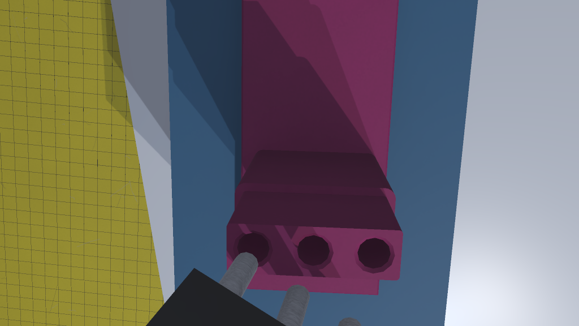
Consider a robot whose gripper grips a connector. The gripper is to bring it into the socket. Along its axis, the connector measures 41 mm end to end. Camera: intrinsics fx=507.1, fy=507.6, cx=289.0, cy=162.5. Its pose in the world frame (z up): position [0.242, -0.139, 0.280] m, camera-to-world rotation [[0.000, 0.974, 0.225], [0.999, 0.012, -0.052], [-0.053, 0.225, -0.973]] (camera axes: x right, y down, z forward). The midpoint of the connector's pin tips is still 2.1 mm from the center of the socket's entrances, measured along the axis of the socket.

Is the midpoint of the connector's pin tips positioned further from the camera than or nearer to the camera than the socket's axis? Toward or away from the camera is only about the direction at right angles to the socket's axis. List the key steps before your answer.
Leading end at [298, 295], socket at [313, 252]
Gap along the axis ≈ 2.1 mm
Pushed straight in, it lands at [298, 290]
Its miss has a component of 39.5 px further from the camera
Scale that way ≈ 4.64 px/mm
Offset = 39.5 / 4.64 = 8.5 mm
So: Further
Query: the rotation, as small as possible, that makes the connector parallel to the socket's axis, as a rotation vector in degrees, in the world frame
[-7, 0, 0]
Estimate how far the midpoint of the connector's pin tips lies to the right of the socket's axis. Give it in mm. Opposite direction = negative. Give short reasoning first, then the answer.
Leading end at [298, 295], socket at [313, 252]
Gap along the axis ≈ 2.1 mm
Pushed straight in, it lands at [298, 290]
Its miss has a component of 12.9 px to the left
Scale that way ≈ 5.02 px/mm
Offset = 12.9 / 5.02 = 2.6 mm
So: -2.6
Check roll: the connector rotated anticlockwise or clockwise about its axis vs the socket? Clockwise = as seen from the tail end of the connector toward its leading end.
Clockwise
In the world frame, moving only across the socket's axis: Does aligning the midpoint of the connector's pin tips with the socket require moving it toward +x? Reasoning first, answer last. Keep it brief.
Move to the right ≈ 2.6 mm, along [0.04, 1.00, 0.00]
Move further from the camera ≈ -8.5 mm, along [1.00, -0.04, 0.00]
x: 2.6 × 0.04 + -8.5 × 1.0 = -8.4 mm
So: No
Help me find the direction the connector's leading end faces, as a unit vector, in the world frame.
[0.00, 0.12, -0.99]
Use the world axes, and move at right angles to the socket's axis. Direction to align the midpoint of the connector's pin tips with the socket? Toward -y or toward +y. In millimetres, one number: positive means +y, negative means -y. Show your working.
Move to the right ≈ 2.6 mm, along [0.04, 1.00, 0.00]
Move further from the camera ≈ -8.5 mm, along [1.00, -0.04, 0.00]
y: 2.6 × 1.0 + -8.5 × -0.04 = 2.9 mm
So: 2.9
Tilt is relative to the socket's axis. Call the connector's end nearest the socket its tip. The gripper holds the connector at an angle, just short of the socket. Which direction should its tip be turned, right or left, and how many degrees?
Left, 7 degrees
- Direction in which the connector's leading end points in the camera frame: [0.17, -0.22, 0.96]
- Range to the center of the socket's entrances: 10.2 cm
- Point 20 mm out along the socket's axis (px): [312, 301]
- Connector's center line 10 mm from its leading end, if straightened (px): [295, 322]
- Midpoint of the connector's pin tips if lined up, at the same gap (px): [313, 256]
